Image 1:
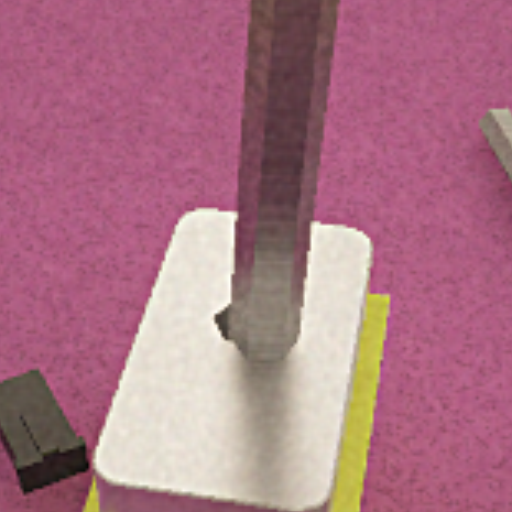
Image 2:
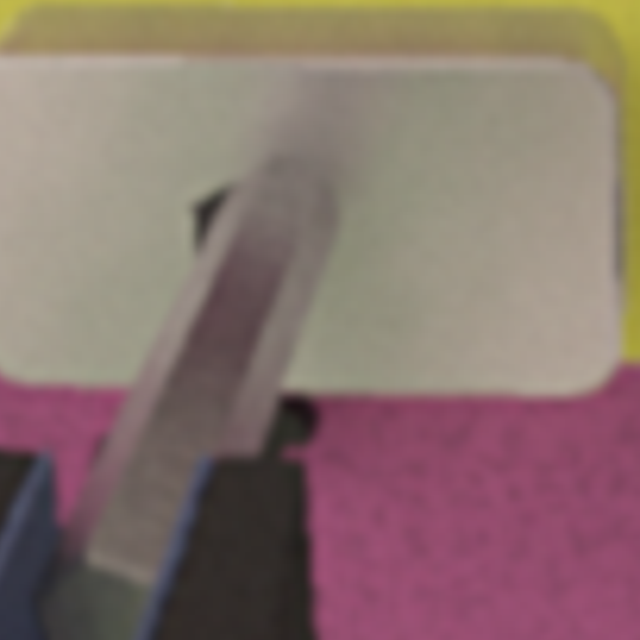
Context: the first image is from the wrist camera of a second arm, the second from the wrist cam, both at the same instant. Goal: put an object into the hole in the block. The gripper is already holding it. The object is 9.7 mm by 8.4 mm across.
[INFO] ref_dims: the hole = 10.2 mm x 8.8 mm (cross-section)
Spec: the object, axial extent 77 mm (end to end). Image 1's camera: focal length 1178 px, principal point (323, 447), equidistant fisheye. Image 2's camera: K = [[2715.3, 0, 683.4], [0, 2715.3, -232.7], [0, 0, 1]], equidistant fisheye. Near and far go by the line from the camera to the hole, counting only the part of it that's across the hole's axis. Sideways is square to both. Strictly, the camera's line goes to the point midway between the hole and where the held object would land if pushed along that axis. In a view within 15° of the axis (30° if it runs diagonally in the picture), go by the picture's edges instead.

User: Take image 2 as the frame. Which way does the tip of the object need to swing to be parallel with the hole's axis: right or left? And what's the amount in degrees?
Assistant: Left, 1°
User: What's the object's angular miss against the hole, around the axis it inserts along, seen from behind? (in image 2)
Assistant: 11 degrees counterclockwise
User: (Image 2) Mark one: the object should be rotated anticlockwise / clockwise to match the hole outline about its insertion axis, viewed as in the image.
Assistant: clockwise
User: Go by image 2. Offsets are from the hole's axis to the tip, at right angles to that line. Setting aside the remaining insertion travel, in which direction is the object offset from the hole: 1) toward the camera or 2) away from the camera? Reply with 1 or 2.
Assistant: 1
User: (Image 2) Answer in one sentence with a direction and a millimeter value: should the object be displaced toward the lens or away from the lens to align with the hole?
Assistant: It should be displaced 4 mm away from the lens.
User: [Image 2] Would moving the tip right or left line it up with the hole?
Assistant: Left
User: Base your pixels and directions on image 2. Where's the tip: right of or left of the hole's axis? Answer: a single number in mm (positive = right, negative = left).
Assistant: 2
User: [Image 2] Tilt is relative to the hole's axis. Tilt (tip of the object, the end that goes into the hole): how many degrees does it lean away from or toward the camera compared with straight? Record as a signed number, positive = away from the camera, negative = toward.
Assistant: 2°
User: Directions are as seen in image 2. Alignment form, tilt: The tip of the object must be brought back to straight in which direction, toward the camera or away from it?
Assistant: The tip must be brought back 2° toward the camera.
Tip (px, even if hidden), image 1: (263, 341)
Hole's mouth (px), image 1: (247, 321)
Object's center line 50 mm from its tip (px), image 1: (293, 18)
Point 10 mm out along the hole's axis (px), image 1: (249, 267)
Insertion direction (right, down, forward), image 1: [-0.06, 0.66, 0.75]
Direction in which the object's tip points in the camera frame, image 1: [-0.10, 0.65, 0.75]
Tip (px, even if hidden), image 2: (286, 204)
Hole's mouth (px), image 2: (245, 233)
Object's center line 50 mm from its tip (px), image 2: (185, 441)
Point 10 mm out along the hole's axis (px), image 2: (226, 278)
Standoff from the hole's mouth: 0 mm
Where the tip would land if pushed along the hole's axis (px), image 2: (287, 202)
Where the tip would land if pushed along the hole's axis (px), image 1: (263, 342)
